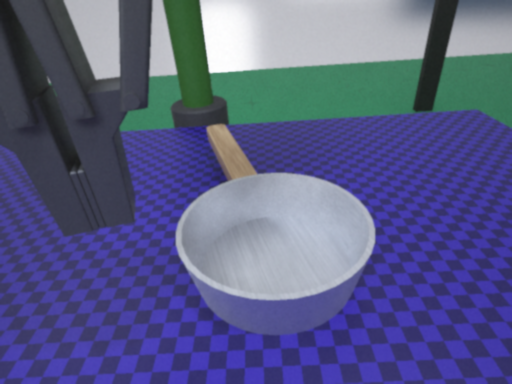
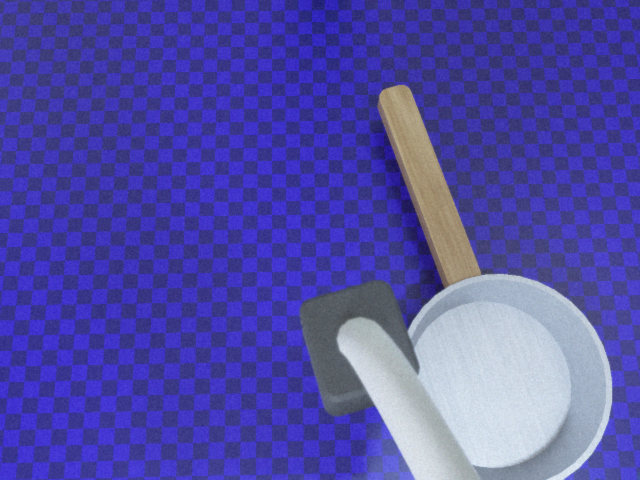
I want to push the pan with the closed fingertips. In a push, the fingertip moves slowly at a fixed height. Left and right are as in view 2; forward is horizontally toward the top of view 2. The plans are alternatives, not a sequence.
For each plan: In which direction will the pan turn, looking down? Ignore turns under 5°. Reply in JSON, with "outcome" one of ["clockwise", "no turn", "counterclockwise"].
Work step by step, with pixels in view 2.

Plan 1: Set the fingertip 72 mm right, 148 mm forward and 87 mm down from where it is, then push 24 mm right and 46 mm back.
Center of mass: (486, 361)
Path: (496, 263) to (539, 334)
Looking along the push, its line passes 39 mm left of the center of mass.
Pushing on the left turns it clockwise.
Answer: {"outcome": "clockwise"}

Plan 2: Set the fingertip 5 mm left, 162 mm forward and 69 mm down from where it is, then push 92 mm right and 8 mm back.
Center of mass: (486, 361)
Path: (381, 235) to (527, 248)
Looking along the push, its line passes 72 mm left of the center of mass.
Pushing on the left turns it clockwise.
Answer: {"outcome": "clockwise"}

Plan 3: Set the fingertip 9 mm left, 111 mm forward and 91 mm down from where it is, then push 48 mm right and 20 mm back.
Center of mass: (486, 361)
Path: (374, 319) to (449, 350)
Looking along the push, its line passes 2 mm right of the center of mass.
That leaves almost no lever to turn it.
Answer: {"outcome": "no turn"}
